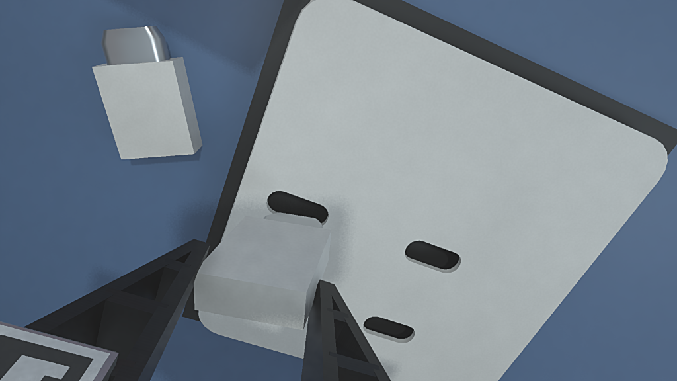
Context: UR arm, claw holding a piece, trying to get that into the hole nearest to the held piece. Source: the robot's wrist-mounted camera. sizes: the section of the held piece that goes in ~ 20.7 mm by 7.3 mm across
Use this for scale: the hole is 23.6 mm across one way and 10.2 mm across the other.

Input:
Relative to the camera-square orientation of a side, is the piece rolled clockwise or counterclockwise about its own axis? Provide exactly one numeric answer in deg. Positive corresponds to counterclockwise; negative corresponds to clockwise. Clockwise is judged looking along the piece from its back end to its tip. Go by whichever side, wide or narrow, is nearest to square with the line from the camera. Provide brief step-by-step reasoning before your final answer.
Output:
Across its tip, its midline runs from (271,219) to (320,227)
Square to the camera, that would run from (274,210) to (317,236)
So it's rolled about 24° counterclockwise
=> 24
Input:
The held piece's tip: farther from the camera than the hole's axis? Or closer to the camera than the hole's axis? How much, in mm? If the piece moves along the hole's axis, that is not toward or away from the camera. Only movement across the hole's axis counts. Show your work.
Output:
Tip at (296,223), hole at (297,209)
Gap along the axis ≈ 17.1 mm
Pushed straight in, it lands at (299,200)
Its miss has a component of 9.5 px closer to the camera
Scale that way ≈ 2.42 px/mm
Offset = 9.5 / 2.42 = 3.9 mm
=> Closer, 3.9 mm
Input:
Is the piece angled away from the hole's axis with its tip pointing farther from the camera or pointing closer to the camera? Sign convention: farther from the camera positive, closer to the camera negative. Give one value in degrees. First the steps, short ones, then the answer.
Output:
Tip at (296,223)
30 mm back along its center line: (266,271)
If it were straight, that would be at (287,280)
The difference has a component of 4.5 px closer to the camera
At about 3.13 px/mm, that's 4.5 / 3.13 = 1.4 mm
Its back end leans asin(1.4 / 30) = 3° that way, so its tip points farther from the camera
=> 3
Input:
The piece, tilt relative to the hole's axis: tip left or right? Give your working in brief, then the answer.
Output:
Tip at (296,223)
30 mm back along its center line: (266,271)
If it were straight, that would be at (287,280)
The difference has a component of 21.4 px left
At about 3.87 px/mm, that's 21.4 / 3.87 = 5.5 mm
Its back end leans asin(5.5 / 30) = 11° that way, so its tip points right
=> Right
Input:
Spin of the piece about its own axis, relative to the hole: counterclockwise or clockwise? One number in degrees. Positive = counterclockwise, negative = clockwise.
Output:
17
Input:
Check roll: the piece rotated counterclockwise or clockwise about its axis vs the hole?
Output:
Counterclockwise
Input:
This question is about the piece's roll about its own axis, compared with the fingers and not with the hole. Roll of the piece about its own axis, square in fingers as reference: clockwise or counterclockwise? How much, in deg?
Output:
Counterclockwise, 17°
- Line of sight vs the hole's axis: 28°
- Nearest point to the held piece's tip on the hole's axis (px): (293,233)
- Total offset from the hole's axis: 3.9 mm
